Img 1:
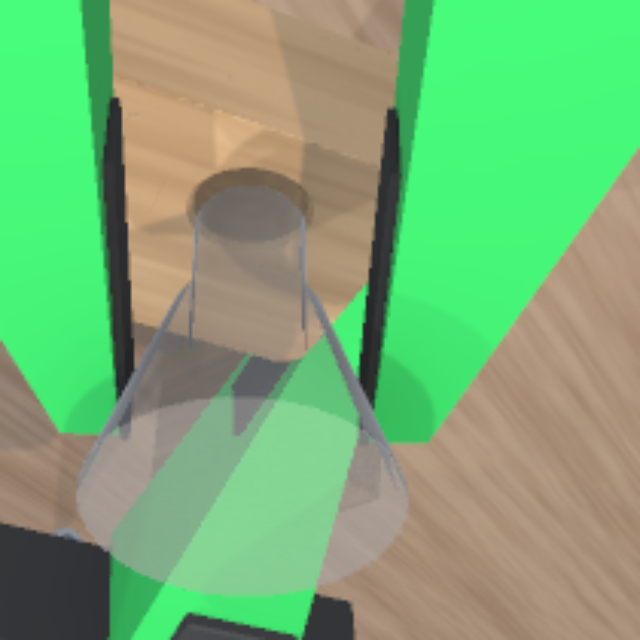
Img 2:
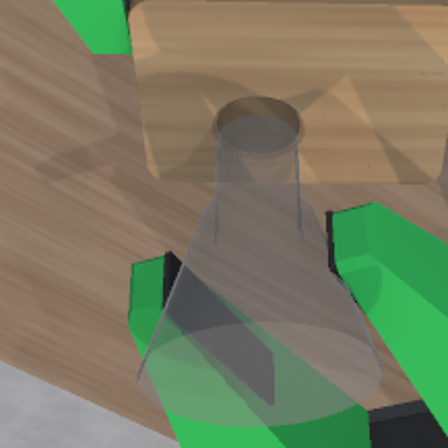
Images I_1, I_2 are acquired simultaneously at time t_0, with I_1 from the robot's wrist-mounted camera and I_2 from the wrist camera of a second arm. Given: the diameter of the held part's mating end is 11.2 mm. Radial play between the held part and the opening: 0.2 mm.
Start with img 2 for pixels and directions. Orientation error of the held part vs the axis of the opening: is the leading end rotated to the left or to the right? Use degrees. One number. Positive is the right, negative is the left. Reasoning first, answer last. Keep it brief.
Leading end at [257, 138]
30 mm back along its center line: [260, 338]
If it were straight, that would be at [248, 325]
The difference has a component of 12.6 px to the right
At about 8.32 px/mm, that's 12.6 / 8.32 = 1.5 mm
Its back end leans asin(1.5 / 30) = 3° that way, so its leading end points to the left
Answer: -3
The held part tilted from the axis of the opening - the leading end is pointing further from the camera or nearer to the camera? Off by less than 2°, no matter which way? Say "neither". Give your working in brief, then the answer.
Leading end at [257, 138]
30 mm back along its center line: [260, 338]
If it were straight, that would be at [248, 325]
The difference has a component of 14.5 px further from the camera
At about 4.59 px/mm, that's 14.5 / 4.59 = 3.2 mm
Its back end leans asin(3.2 / 30) = 6° that way, so its leading end points nearer to the camera
Answer: Nearer
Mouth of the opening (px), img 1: [250, 211]
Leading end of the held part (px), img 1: [250, 225]
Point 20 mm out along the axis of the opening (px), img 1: [245, 373]
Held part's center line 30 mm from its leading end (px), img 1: [244, 458]
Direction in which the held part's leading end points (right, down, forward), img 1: [0.00, -0.79, 0.61]
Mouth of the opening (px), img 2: [258, 128]
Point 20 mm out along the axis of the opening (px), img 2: [253, 244]
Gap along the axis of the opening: 1.8 mm
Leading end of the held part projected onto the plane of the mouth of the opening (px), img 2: [257, 129]
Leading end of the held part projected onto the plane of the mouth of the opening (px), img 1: [251, 211]
